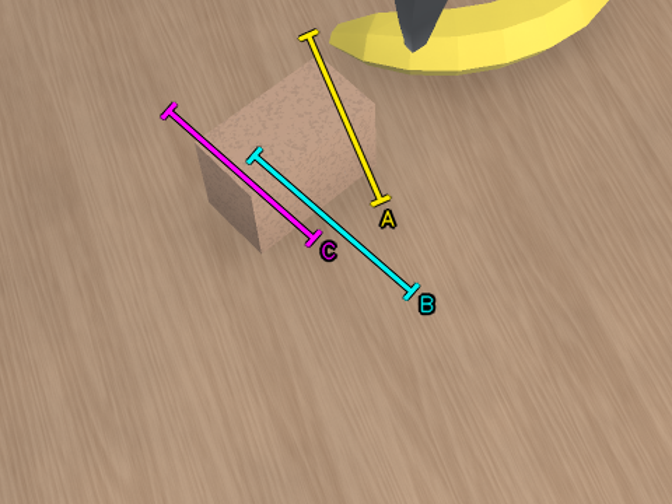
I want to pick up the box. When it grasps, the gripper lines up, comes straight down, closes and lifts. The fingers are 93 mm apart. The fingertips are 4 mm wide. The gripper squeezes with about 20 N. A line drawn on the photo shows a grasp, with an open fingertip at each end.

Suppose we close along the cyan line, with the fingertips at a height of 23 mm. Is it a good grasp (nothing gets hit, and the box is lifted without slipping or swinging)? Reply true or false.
false
